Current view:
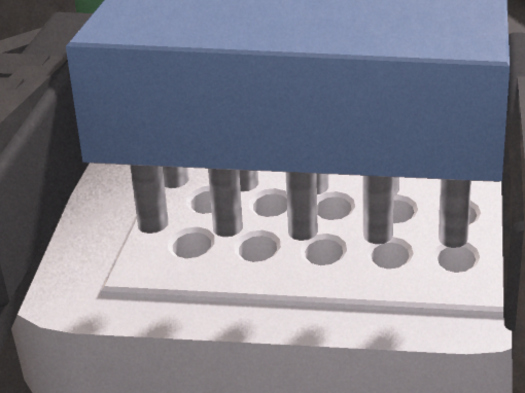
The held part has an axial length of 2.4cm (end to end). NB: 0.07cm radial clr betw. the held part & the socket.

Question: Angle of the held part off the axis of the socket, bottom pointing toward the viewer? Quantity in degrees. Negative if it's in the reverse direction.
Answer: 3
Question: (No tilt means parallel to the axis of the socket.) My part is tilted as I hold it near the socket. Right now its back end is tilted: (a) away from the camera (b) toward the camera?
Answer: a
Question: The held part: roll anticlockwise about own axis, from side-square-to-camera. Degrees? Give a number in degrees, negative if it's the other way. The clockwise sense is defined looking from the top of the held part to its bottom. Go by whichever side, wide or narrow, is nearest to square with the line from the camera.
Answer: -10
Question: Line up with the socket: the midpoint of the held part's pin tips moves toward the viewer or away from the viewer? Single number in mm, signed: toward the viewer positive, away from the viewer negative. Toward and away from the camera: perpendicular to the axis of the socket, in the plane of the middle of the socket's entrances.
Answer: -9
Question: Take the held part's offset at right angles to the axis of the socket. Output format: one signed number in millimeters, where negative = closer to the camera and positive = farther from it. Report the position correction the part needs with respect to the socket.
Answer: 9
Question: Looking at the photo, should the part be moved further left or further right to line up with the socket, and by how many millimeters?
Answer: Further right, 2 mm
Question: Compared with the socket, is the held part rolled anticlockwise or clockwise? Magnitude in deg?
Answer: 0°
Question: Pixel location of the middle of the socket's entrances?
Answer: [328, 226]
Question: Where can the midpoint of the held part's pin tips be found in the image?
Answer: [309, 208]
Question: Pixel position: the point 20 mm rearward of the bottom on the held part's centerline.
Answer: [303, 47]
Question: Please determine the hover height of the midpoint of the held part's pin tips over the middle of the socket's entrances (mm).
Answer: 11 mm
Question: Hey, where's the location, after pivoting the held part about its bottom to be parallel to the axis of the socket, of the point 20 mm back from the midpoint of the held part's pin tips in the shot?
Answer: [301, 52]
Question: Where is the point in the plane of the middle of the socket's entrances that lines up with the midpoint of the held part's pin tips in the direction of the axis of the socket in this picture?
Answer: [312, 282]
